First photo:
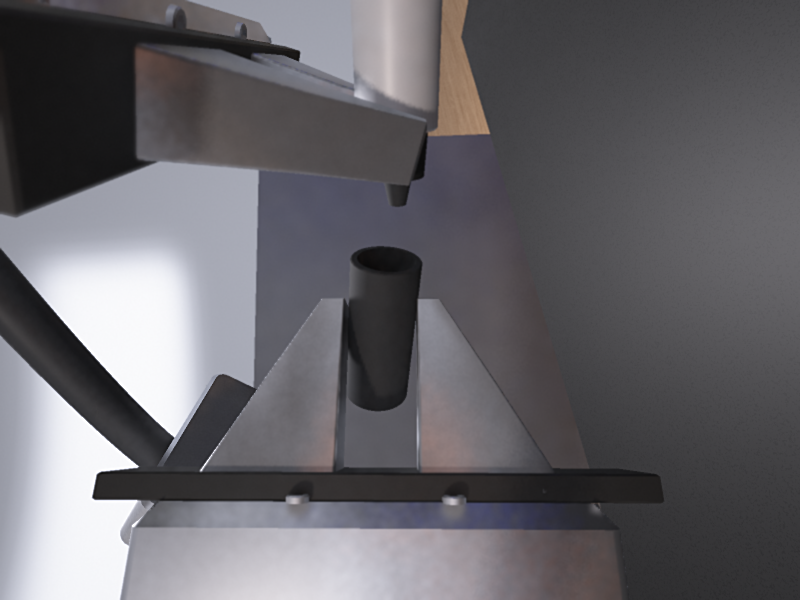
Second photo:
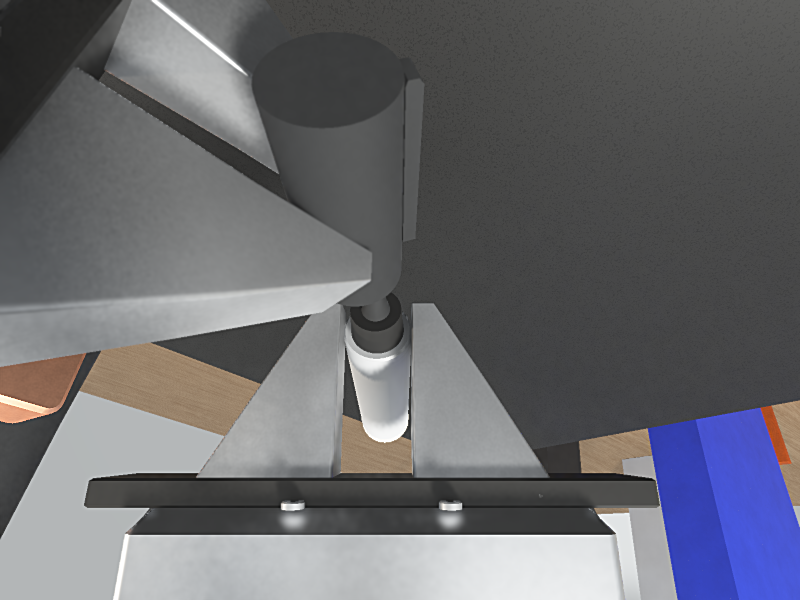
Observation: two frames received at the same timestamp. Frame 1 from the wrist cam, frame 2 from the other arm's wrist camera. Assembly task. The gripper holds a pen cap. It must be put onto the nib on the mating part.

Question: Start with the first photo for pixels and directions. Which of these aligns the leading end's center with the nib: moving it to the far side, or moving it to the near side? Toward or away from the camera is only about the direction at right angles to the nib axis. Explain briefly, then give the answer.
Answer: The first photo: leading end at x=386, y=259, nib at x=397, y=204
The second photo: leading end at x=357, y=267, nib at x=374, y=293
Let g be the gap along the axis, d the offset away from the first photo's camera, and s the offset to the right in the first photo
s ≈ -3.0 mm
In the first photo it looks 13.8 mm out along the axis: 0.96 g - 0.27 d = 13.8
In the second photo it looks -3.2 mm across the axis (right is positive): 0.99 d + 0.13 s = -3.2
Solving: g = 13.6 mm, d = -2.8 mm
Answer: far side

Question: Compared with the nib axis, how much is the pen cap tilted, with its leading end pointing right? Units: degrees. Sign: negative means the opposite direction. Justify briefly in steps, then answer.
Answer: Leading end at x=386, y=259
30 mm back along its center line: x=379, y=354
If it were straight, that would be at x=388, y=354
The difference has a component of 9.1 px left
At about 3.44 px/mm, that's 9.1 / 3.44 = 2.6 mm
Its back end leans asin(2.6 / 30) = 5° that way, so its leading end points right
Answer: 5
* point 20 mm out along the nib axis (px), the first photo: x=398, y=277
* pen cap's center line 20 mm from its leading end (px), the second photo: x=347, y=203
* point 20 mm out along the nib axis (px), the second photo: x=369, y=236
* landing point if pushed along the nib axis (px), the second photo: x=361, y=303
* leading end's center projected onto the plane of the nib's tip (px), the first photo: x=385, y=207
